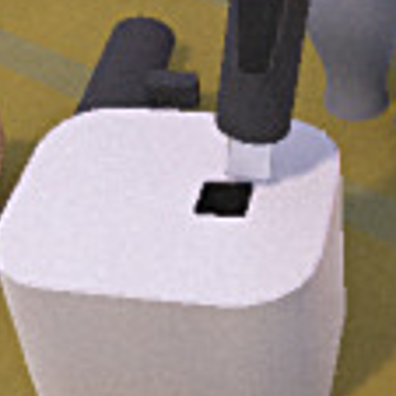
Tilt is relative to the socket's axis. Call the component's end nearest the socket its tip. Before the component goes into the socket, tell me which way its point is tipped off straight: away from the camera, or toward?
Toward
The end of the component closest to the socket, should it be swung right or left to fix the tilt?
It should be swung right.
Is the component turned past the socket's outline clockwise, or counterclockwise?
counterclockwise
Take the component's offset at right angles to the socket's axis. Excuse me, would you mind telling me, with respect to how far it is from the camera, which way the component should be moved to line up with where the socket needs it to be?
Nearer the camera
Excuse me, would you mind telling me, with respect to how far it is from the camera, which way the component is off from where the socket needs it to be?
Too far from the camera
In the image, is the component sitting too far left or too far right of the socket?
Right
